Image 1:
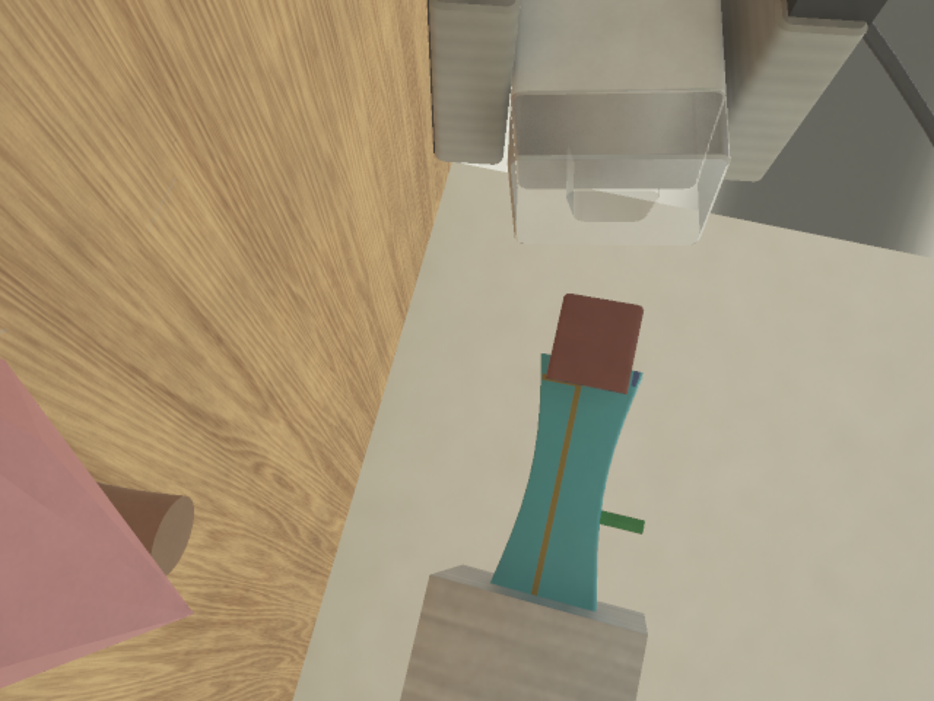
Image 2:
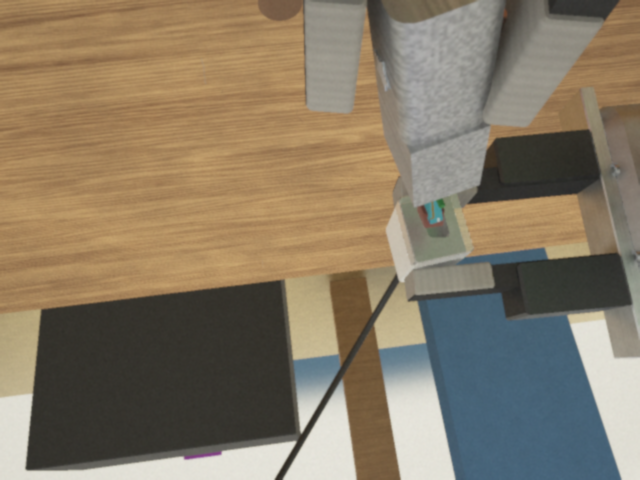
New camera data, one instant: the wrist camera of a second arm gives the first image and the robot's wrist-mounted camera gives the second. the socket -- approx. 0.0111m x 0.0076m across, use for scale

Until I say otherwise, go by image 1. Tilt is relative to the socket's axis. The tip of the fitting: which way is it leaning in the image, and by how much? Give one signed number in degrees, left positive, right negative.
-11°
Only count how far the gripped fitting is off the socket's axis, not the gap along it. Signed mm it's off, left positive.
1 mm
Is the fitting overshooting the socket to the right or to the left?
left
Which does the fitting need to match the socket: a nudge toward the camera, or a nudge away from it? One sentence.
It needs a nudge toward the camera.
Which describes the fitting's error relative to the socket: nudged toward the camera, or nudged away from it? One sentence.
It's nudged away from the camera.
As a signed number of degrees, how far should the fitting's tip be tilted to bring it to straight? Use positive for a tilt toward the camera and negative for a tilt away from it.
-8°
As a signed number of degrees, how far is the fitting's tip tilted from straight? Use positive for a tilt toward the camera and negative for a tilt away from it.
+8°
